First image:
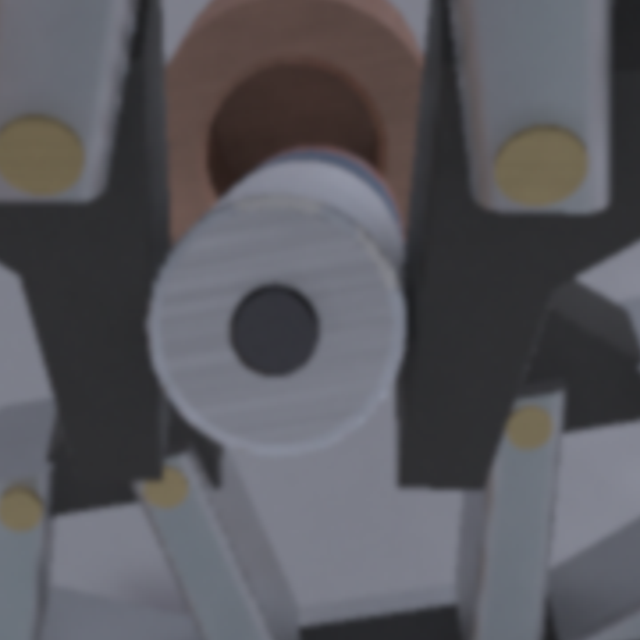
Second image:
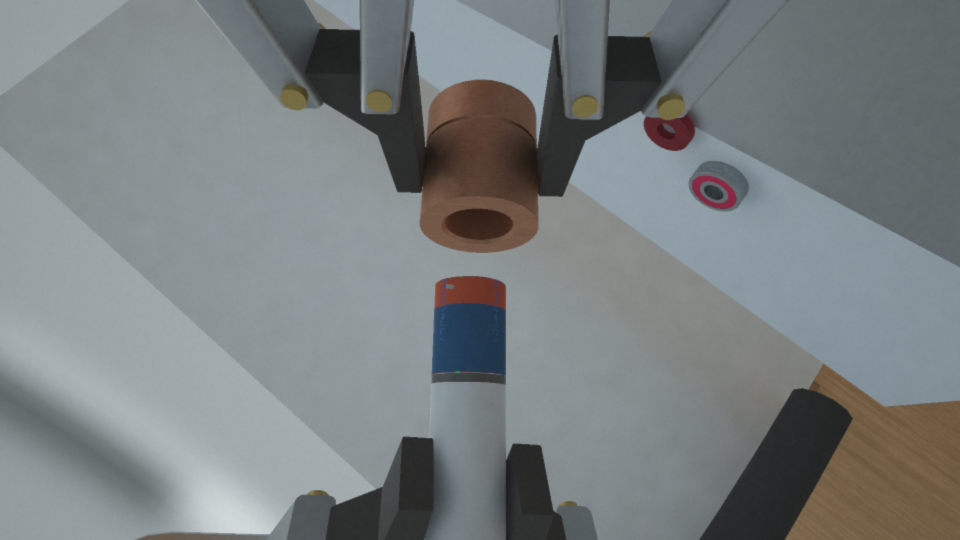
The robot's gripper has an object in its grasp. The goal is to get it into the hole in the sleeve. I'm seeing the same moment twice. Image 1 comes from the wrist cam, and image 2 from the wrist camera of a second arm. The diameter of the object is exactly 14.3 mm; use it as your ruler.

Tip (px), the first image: [313, 240]
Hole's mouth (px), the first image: [292, 156]
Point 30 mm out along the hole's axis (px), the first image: [283, 230]
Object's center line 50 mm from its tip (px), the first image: [275, 329]
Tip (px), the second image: [470, 284]
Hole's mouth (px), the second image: [478, 227]
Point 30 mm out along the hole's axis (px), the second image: [474, 361]
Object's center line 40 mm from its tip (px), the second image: [466, 499]
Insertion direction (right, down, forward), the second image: [0.03, -0.92, 0.40]
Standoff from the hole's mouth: 15 mm
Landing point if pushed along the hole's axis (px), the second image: [472, 218]
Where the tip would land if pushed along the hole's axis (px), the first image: [314, 202]

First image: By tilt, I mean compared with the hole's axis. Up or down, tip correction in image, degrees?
Up 7°

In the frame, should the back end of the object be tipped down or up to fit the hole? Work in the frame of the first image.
down

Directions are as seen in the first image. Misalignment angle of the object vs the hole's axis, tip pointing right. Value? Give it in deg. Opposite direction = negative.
2

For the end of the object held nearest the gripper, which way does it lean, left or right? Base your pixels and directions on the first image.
left

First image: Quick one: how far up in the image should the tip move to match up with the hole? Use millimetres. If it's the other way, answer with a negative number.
4

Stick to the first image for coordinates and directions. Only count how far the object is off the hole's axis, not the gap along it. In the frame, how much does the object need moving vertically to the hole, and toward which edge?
4 mm, toward the top edge

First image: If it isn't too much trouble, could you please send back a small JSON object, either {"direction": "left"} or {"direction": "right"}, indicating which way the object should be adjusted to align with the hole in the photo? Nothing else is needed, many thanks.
{"direction": "left"}

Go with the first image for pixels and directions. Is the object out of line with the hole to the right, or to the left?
right
